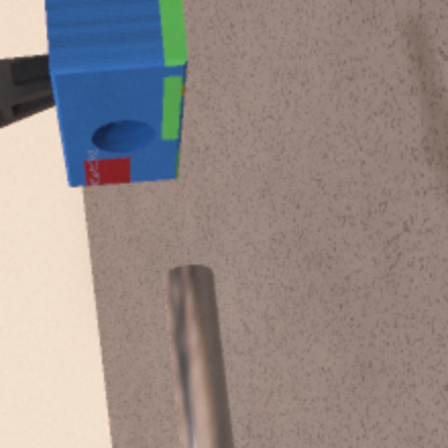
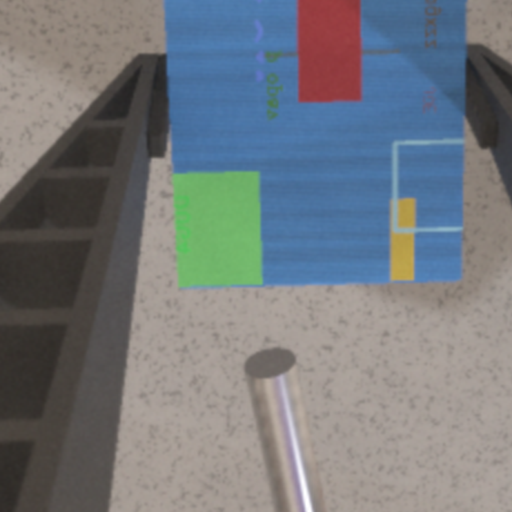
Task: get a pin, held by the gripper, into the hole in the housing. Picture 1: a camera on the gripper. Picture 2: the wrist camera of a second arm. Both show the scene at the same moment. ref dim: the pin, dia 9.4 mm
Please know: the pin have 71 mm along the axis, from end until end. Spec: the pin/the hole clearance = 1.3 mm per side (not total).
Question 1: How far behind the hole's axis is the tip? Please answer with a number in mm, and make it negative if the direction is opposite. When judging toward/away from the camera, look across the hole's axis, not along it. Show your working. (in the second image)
The second image: tip at (269, 362), hole at (304, 252)
The first image: tip at (188, 277), hole at (123, 137)
Let g be the gap along the axis, d the offset away from the second image's camera, and s the offset to the right in the second image
s ≈ -6.3 mm
In the second image it looks 18.8 mm out along the axis: 0.9 g - 0.44 d - 0.01 s = 18.8
In the first image it looks 9.8 mm across the axis (right is positive): 1.0 d - 0.01 s = 9.8
Solving: g = 25.6 mm, d = 9.7 mm
Answer: 9.7
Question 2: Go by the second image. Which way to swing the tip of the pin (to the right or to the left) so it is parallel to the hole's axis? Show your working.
Tip at (269, 362)
20 mm back along its center line: (290, 460)
If it were straight, that would be at (272, 462)
The difference has a component of 17.5 px to the right
At about 5.58 px/mm, that's 17.5 / 5.58 = 3.1 mm
Its tail end leans asin(3.1 / 20) = 9° that way, so its tip points to the left
Answer: Right
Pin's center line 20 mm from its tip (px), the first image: (199, 375)
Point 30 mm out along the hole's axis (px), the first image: (136, 292)
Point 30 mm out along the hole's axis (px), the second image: (307, 417)
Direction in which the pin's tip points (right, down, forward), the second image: [-0.19, -0.95, -0.24]
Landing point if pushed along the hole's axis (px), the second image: (265, 226)
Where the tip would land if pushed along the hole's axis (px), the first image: (176, 148)
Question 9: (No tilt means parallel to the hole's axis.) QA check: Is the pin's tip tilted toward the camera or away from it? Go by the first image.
The tip is tilted 9° away from the camera.
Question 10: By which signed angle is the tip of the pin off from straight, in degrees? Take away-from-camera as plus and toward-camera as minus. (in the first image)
+9°
